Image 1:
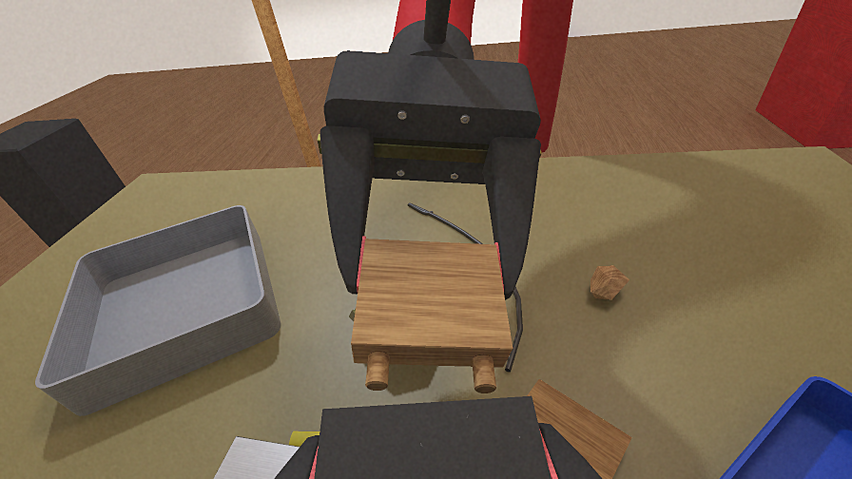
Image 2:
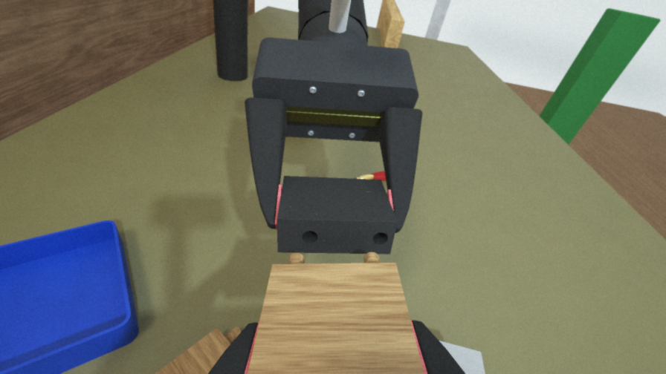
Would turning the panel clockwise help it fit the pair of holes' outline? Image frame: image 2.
Yes.

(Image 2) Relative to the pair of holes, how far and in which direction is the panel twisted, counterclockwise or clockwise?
It's twisted 5° counterclockwise.

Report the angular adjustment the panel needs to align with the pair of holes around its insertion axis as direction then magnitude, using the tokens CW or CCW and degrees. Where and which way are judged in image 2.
CW 5

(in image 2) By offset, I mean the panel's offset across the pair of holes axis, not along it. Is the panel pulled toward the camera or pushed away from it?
pushed

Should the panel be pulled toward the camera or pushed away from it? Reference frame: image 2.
pulled

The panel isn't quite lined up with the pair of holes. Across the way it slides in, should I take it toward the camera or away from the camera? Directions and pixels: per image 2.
toward

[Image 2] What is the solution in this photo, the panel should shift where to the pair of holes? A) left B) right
B

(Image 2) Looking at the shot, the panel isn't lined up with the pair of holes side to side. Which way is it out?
Left

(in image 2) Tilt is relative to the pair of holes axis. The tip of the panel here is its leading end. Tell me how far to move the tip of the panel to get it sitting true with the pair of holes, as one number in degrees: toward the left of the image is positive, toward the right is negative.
3°

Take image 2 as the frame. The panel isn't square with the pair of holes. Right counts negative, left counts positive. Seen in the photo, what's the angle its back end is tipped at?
3°
